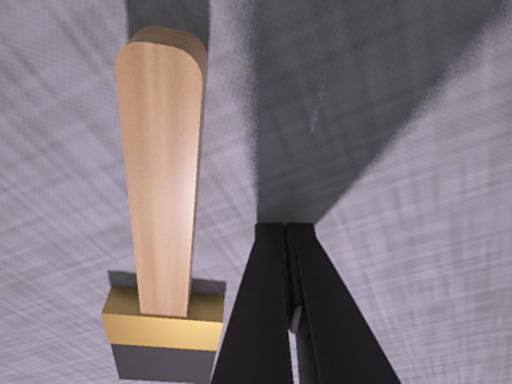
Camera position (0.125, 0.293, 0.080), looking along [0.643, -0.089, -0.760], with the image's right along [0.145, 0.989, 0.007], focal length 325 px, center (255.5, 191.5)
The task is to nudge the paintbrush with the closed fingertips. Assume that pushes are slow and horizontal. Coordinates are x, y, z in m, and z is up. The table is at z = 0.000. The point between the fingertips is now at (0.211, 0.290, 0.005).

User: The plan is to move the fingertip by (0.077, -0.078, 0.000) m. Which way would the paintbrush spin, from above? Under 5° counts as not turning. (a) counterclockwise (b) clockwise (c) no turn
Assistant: b

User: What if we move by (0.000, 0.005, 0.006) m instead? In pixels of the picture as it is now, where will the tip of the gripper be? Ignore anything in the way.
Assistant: (298, 251)

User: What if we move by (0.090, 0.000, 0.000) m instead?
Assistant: (298, 351)
